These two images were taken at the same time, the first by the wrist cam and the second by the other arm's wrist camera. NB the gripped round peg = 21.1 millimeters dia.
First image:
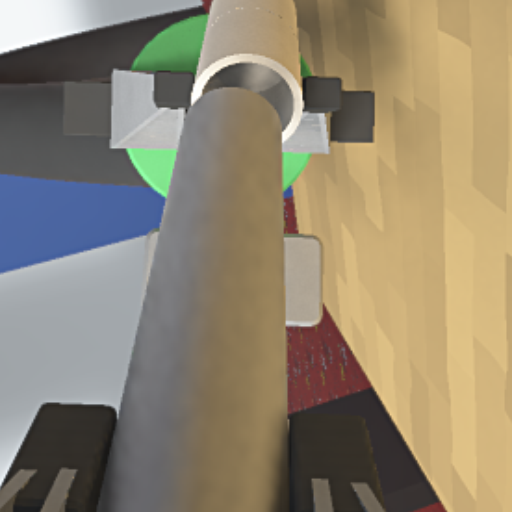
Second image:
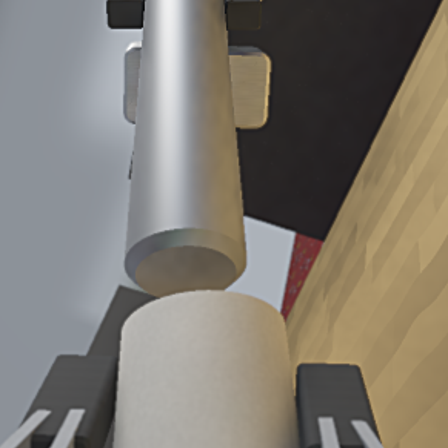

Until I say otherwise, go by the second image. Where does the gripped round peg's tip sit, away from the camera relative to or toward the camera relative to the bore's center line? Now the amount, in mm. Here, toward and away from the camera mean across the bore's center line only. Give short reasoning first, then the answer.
The second image: tip at [186, 275], bore at [204, 333]
The first image: tip at [232, 127], bore at [247, 105]
Let g be the gap along the axis, d the offset away from the second image's camera, and s the offset to the right in the second image
s ≈ -2.7 mm
In the second image it looks 9.6 mm out along the axis: 0.89 g - 0.46 d - 0.01 s = 9.6
In the first image it looks 4.9 mm out along the axis: 0.46 g - 0.89 d - 0.01 s = 4.9
Solving: g = 10.8 mm, d = 0.1 mm
Final answer: 0.1 mm away
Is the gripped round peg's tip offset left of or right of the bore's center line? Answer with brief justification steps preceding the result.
Tip at [186, 275], bore at [204, 333]
Gap along the axis ≈ 10.8 mm
Pushed straight in, it lands at [186, 334]
Its miss has a component of 17.6 px left
Scale that way ≈ 6.41 px/mm
Offset = 17.6 / 6.41 = 2.7 mm
Final answer: Left
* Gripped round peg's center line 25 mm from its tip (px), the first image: [226, 192]
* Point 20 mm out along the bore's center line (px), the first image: [244, 150]
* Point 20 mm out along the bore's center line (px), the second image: [201, 229]
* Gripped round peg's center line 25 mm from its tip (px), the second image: [185, 166]
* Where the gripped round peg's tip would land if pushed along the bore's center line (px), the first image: [235, 104]
